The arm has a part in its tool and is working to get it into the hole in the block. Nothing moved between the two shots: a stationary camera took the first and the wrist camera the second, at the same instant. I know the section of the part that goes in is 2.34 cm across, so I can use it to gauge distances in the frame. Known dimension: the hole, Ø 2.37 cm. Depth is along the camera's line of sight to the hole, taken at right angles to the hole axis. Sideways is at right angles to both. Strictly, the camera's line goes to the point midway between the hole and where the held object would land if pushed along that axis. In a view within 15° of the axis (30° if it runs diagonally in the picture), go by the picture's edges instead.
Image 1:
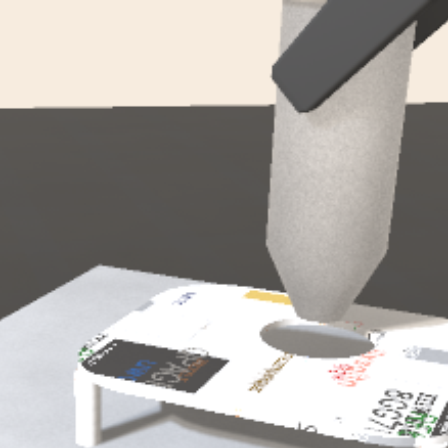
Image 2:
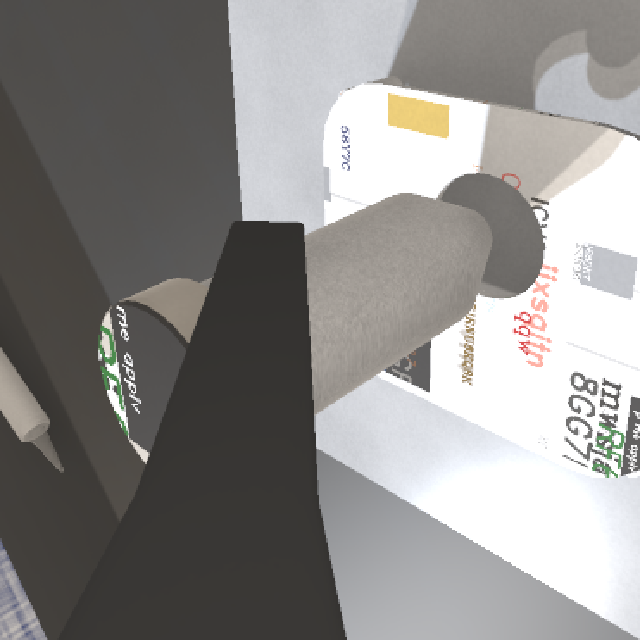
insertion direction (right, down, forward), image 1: [-0.02, 0.88, 0.48]
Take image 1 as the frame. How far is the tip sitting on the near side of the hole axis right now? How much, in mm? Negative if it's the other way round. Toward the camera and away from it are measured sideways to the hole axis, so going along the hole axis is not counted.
-1.9
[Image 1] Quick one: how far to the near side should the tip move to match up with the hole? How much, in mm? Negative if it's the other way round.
+1.9
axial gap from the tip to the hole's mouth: 4.1 mm
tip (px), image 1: (319, 314)
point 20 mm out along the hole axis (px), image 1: (328, 239)
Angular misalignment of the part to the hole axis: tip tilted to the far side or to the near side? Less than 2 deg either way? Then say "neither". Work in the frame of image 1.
neither
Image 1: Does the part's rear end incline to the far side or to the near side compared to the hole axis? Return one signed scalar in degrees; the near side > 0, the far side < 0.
+1
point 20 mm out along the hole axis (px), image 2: (415, 274)
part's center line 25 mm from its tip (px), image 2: (376, 284)
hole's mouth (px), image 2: (485, 236)
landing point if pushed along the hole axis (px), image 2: (482, 226)
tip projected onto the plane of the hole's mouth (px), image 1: (317, 333)
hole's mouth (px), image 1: (317, 337)
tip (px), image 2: (469, 233)
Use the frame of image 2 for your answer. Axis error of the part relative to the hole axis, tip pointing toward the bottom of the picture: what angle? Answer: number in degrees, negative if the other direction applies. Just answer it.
-1
